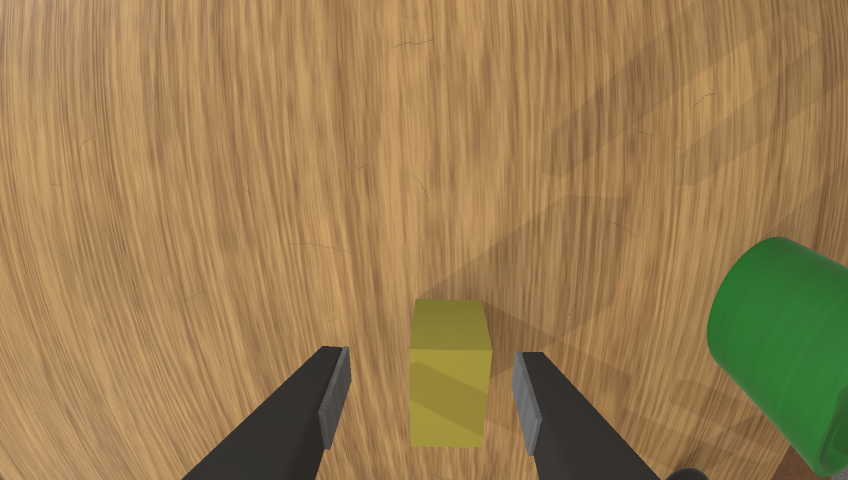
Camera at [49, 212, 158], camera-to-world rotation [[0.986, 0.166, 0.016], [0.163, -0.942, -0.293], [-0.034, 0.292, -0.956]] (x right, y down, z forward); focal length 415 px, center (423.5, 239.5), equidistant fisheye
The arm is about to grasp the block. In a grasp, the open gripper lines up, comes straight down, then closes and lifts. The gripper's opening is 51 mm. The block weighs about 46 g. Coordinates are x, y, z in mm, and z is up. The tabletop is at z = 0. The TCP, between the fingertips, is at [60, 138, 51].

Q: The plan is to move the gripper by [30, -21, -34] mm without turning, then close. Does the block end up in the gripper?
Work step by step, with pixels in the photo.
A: Open fingertips: [433, 370] and [554, 370]
Their height above the table: 17 mm
Way in: a finger hits the block at [431, 418].
Answer: No.

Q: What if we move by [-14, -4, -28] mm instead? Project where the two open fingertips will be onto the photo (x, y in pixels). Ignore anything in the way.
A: [328, 324] and [463, 329]

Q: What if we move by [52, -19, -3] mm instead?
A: [497, 423] and [628, 414]

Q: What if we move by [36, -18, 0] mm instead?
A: [452, 423] and [594, 418]

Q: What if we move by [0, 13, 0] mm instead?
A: [354, 329] and [523, 333]

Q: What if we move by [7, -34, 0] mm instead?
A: [363, 442] and [506, 445]

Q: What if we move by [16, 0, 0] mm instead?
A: [401, 372] and [560, 373]
